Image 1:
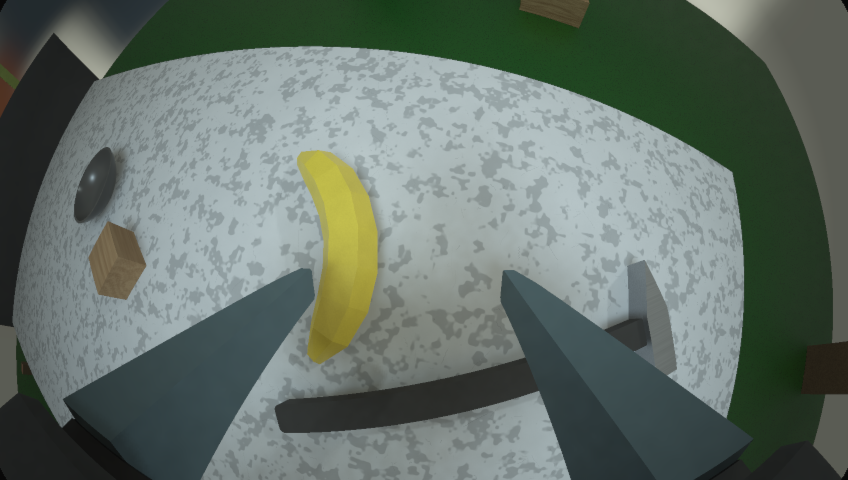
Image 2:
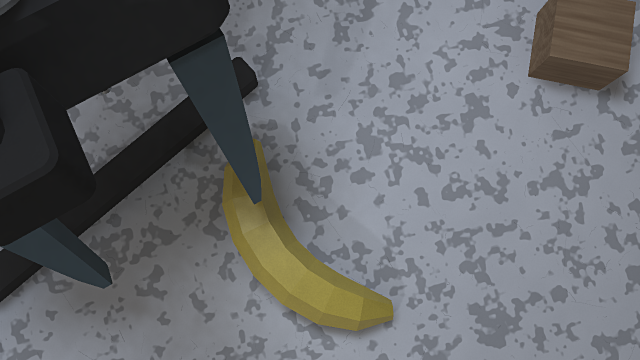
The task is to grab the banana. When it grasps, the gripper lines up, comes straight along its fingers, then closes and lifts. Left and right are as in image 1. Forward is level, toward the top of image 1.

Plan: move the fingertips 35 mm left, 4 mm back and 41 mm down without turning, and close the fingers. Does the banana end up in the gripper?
Yes

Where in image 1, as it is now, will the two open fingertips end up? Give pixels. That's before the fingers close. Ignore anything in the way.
[285, 296] and [421, 301]

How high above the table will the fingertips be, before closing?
11 mm
